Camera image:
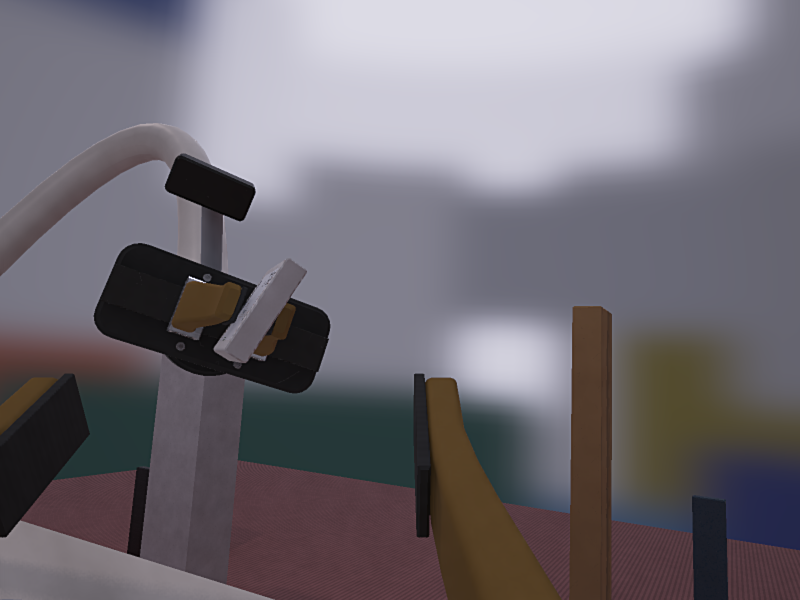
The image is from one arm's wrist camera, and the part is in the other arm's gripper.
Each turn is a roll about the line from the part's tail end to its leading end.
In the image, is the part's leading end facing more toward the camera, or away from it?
Toward
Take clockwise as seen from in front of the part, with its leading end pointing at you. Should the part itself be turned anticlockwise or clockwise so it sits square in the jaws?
Anticlockwise
